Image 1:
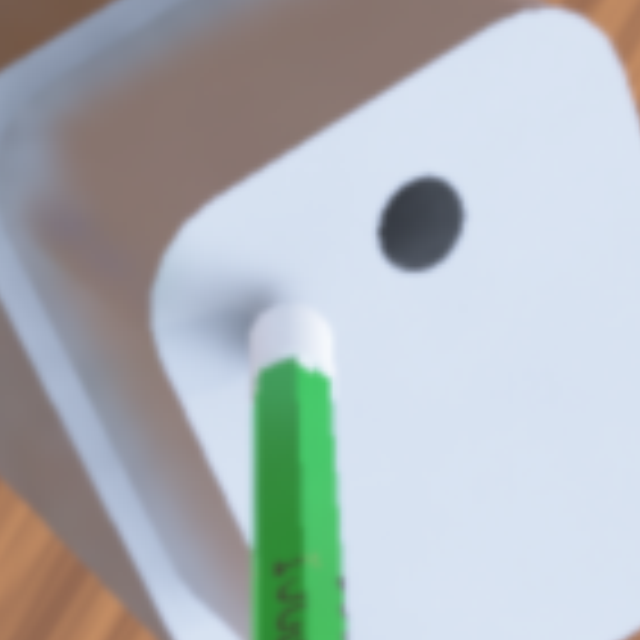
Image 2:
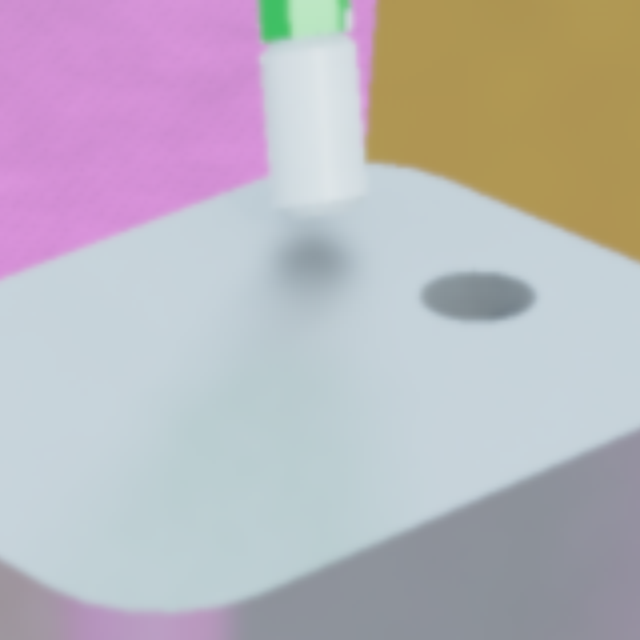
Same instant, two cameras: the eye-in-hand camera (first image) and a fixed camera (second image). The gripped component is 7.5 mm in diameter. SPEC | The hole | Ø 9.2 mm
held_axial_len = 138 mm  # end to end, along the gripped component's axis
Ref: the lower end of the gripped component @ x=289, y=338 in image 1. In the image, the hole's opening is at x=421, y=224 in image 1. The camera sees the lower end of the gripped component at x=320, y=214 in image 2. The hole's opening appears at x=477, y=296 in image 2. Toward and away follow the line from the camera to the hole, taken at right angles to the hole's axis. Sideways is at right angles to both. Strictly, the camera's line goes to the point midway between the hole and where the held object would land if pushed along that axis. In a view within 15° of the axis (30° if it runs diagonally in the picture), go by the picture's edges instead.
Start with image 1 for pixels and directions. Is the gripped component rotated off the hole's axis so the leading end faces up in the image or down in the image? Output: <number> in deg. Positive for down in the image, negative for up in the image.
-15
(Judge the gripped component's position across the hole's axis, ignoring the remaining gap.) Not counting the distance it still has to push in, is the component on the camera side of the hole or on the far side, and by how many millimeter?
On the camera side, 6.5 mm.
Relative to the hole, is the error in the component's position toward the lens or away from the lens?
Toward the lens
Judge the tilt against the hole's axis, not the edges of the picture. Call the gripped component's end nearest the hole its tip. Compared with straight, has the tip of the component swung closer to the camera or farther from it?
farther
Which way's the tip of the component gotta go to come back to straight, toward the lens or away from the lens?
Toward
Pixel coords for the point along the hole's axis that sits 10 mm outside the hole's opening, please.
x=473, y=256
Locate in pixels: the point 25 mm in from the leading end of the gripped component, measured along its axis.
x=293, y=443
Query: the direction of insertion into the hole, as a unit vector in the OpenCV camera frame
[-0.39, -0.48, 0.78]
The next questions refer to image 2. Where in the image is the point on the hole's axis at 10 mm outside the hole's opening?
x=489, y=175
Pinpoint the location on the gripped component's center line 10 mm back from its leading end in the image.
x=310, y=86
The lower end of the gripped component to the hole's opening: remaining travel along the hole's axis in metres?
0.0019 m
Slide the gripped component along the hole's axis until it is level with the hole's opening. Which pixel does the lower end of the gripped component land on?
x=318, y=236
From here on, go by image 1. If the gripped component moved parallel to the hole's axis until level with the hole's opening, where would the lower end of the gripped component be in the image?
x=280, y=332
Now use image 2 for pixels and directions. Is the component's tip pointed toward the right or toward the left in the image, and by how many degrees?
Toward the right, 9°
